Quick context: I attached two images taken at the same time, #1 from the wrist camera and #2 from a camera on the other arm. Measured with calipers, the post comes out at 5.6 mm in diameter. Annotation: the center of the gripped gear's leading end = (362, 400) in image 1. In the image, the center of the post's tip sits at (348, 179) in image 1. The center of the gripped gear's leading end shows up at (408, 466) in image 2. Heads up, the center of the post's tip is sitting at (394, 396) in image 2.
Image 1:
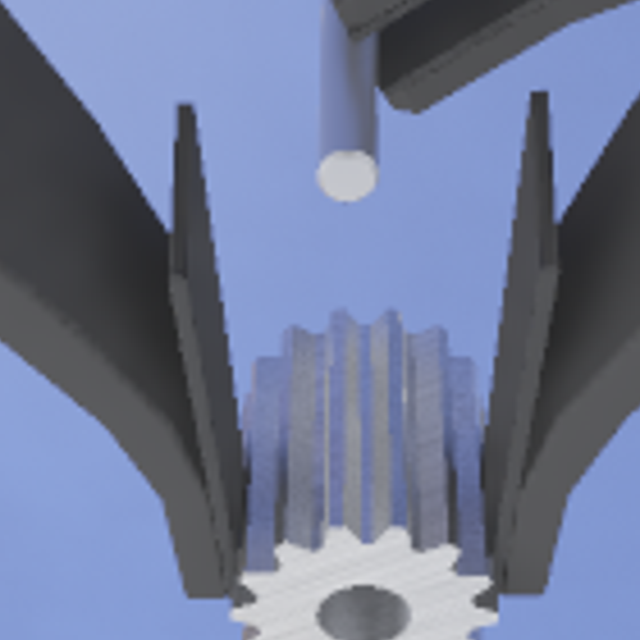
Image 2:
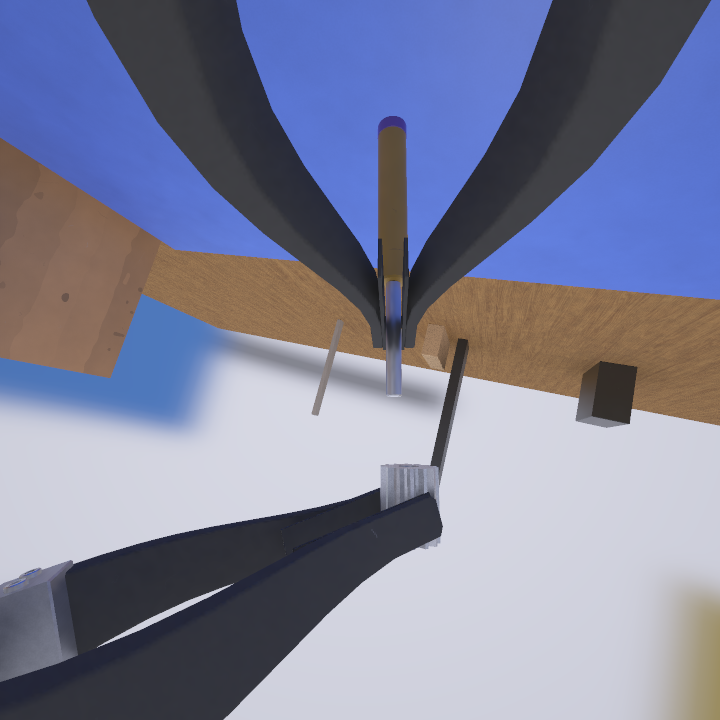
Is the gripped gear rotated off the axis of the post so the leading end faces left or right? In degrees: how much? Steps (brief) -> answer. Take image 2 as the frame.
Leading end at (408, 466)
10 mm back along its center line: (409, 497)
If it were straight, that would be at (409, 497)
The difference has a component of 0.0 px right
At about 3.03 px/mm, that's 0.0 / 3.03 = 0.0 mm
Its rear end leans asin(0.0 / 10) = 0° that way
=> 0 degrees

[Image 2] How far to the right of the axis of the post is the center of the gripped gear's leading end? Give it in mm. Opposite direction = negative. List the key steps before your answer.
Leading end at (408, 466), post at (394, 396)
Gap along the axis ≈ 23.6 mm
Pushed straight on, it lands at (407, 396)
Its miss has a component of 13.6 px right
Scale that way ≈ 2.86 px/mm
Offset = 13.6 / 2.86 = 4.8 mm
=> 4.8

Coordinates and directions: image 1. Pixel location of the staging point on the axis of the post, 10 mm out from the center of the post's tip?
(348, 249)

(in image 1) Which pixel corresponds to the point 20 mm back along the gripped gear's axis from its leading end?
(363, 583)

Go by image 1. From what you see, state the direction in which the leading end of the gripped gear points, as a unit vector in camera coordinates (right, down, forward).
[0.05, -0.78, 0.62]

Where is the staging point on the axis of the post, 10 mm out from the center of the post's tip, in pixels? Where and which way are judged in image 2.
(394, 425)

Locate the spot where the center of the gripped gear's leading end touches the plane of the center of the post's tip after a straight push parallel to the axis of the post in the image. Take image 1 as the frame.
(361, 223)

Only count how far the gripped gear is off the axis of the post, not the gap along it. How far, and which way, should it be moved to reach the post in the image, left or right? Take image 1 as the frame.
1.2 mm left

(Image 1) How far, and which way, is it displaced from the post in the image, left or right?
1.2 mm right
